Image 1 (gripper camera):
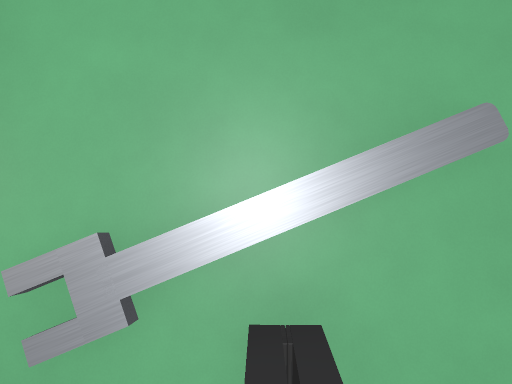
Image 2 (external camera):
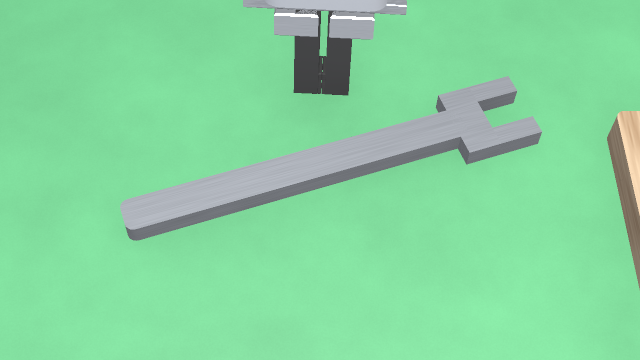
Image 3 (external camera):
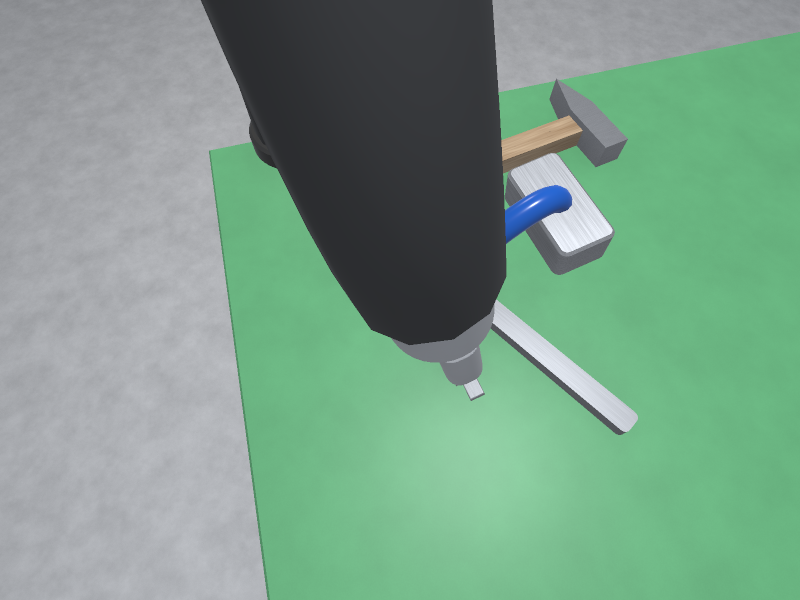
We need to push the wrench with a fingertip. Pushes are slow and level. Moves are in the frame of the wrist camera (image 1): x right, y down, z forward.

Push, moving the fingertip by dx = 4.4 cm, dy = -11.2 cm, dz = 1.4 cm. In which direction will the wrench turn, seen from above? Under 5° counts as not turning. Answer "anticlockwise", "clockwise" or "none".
anticlockwise
